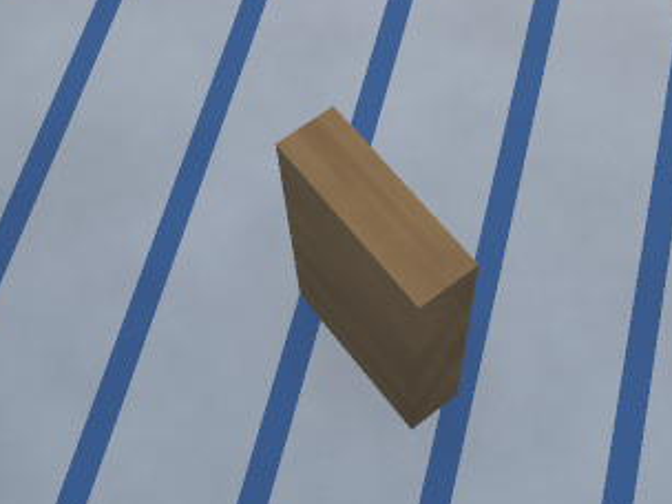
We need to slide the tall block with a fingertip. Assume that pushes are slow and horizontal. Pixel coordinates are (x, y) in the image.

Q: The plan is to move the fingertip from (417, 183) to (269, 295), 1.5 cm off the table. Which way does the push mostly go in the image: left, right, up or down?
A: left

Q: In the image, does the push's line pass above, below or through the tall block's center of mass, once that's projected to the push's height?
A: Above it

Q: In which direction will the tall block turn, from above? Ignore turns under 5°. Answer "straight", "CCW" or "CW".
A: CCW
